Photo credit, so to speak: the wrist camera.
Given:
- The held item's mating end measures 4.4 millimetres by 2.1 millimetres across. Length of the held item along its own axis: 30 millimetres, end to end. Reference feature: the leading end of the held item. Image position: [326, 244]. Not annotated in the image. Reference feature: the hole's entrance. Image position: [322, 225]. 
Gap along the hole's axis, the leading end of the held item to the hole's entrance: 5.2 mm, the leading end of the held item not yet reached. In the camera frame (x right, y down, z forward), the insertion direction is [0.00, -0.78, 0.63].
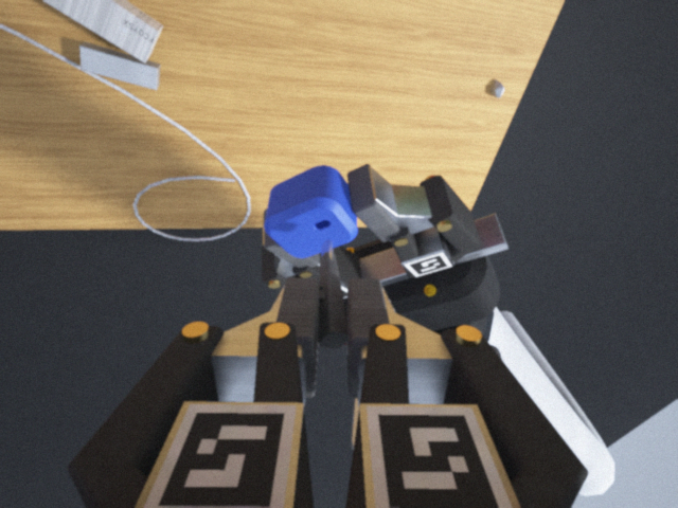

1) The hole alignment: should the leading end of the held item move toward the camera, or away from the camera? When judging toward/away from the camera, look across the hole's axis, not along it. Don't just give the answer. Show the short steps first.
Tip at [326, 244], hole at [322, 225]
Gap along the axis ≈ 5.2 mm
Pushed straight in, it lands at [326, 231]
Its miss has a component of 5.4 px away from the camera
Scale that way ≈ 2.33 px/mm
Offset = 5.4 / 2.33 = 2.3 mm
So: Toward

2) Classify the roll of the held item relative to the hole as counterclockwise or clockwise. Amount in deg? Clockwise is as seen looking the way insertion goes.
Counterclockwise, 31°

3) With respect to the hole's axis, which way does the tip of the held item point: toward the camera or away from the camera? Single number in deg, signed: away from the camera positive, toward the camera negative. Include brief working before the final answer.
If it were straight, the held item would be seen about 50° from end-on
It's seen about 47° from end-on
Its tail end leans 50 - 47 = 3° toward the camera, so its tip points away from the camera
So: 3

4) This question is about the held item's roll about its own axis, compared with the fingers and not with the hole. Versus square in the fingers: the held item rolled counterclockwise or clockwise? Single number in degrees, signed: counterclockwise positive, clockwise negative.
-28

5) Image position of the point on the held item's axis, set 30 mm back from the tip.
[334, 339]

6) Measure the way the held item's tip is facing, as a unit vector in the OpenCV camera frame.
[-0.08, -0.75, 0.66]

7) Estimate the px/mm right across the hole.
3.5
